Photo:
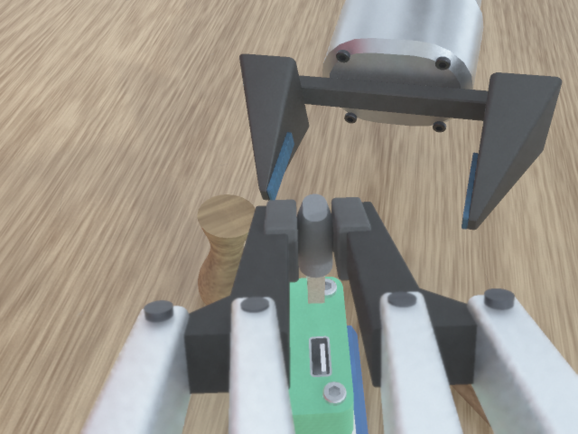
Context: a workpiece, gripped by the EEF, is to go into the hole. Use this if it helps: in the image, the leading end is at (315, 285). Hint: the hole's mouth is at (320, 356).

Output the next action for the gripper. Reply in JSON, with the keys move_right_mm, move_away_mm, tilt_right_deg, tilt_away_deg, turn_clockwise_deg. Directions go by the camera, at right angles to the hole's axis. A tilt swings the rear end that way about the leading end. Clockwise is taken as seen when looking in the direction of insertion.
{"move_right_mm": -0.1, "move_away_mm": -3.5, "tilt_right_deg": -2, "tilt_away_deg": 0, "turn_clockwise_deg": 0}
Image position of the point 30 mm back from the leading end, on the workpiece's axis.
(314, 209)
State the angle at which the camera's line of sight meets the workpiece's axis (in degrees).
37 degrees
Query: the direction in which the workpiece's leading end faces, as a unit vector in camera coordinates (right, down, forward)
[0.03, 0.69, 0.72]
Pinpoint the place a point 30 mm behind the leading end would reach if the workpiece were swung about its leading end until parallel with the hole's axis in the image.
(309, 209)
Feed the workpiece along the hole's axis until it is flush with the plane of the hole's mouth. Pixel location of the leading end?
(319, 346)
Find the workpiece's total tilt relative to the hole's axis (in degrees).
2 degrees
